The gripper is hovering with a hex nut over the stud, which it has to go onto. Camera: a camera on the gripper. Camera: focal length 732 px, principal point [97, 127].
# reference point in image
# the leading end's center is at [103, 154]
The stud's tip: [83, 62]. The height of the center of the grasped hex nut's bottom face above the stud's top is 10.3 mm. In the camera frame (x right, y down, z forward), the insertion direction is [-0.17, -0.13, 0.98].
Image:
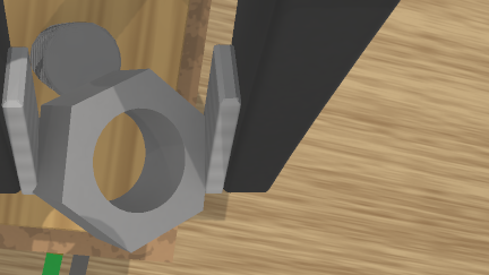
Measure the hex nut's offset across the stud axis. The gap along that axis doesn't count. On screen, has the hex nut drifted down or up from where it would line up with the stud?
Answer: Down
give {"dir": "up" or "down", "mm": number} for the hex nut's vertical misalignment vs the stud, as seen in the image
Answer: {"dir": "down", "mm": 9.8}
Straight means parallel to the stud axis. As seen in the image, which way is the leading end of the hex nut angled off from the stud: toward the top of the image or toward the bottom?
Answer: bottom
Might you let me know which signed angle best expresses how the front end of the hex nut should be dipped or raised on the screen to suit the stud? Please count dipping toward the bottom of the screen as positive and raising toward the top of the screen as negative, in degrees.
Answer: -4°
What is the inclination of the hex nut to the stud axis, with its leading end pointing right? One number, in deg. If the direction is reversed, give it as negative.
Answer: -15
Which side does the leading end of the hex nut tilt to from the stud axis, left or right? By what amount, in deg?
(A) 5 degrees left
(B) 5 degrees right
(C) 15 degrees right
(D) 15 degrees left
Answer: D
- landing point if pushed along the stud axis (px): [88, 141]
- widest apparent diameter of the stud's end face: 79 px
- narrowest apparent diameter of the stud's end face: 77 px
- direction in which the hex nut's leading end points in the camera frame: [-0.42, -0.04, 0.90]
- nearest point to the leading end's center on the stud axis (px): [97, 65]
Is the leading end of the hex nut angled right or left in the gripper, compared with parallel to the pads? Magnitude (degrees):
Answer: left, 27 degrees
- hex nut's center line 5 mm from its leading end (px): [124, 157]
